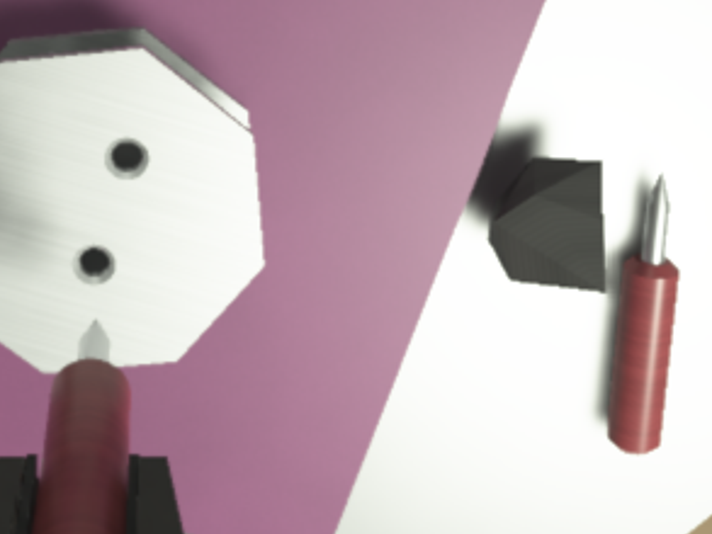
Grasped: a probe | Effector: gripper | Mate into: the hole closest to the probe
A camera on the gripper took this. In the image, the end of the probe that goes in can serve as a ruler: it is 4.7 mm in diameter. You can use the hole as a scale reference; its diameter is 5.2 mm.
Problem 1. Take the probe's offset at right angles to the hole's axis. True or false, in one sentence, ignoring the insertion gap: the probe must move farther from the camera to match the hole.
False, it must not move farther from the camera.

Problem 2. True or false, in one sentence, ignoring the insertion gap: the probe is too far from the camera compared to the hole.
True, it is too far from the camera.

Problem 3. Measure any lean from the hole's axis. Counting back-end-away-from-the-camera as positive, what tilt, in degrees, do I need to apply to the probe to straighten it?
-3 degrees

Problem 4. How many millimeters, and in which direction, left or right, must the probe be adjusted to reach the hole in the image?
1 mm, left
